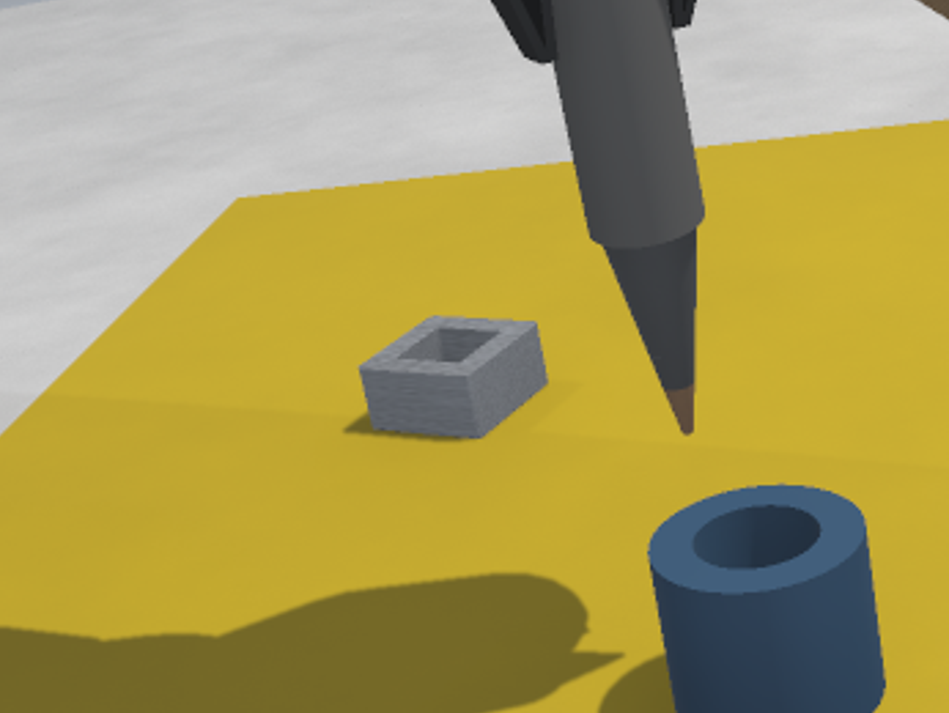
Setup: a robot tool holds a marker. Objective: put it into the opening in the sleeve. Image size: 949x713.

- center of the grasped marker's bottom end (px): [688, 432]
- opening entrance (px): [756, 536]
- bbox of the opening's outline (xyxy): [692, 505, 820, 569]
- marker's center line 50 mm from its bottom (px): [631, 142]
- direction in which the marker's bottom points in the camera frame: [0.16, 0.88, 0.45]
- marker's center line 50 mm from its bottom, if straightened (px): [639, 132]

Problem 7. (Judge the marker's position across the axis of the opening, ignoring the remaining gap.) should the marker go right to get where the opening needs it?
yes

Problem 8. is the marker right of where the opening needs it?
no

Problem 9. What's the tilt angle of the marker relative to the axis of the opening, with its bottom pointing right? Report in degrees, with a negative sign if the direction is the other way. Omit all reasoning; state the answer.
1

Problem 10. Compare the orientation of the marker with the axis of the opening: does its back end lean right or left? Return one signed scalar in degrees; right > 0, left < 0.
-1

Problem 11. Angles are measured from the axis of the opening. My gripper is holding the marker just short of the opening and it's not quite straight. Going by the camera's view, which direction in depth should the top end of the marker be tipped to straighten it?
Away from the camera

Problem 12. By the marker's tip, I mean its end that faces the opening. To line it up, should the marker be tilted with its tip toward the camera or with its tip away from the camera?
Tilt it 5° with its tip toward the camera.

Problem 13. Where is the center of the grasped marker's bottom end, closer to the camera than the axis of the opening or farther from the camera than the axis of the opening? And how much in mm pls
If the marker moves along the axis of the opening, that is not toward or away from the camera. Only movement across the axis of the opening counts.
farther, 17 mm

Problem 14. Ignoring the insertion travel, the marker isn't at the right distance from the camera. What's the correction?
Bring it closer to the camera.
